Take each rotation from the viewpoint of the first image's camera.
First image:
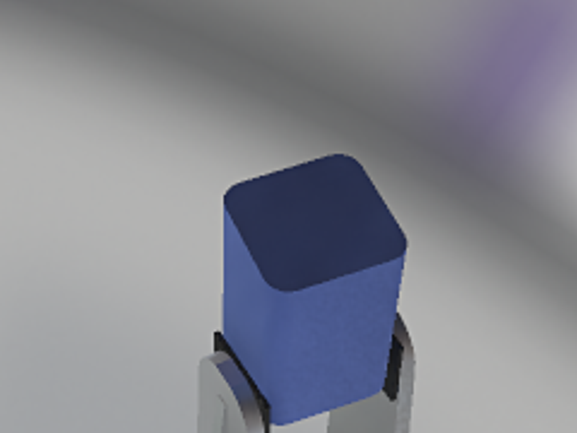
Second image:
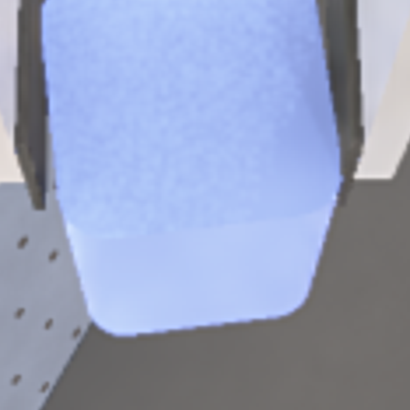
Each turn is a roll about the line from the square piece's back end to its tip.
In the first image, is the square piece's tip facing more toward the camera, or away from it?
Toward

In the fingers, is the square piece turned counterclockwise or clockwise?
Clockwise

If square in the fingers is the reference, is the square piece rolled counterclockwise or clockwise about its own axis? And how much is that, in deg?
Clockwise, 6 deg
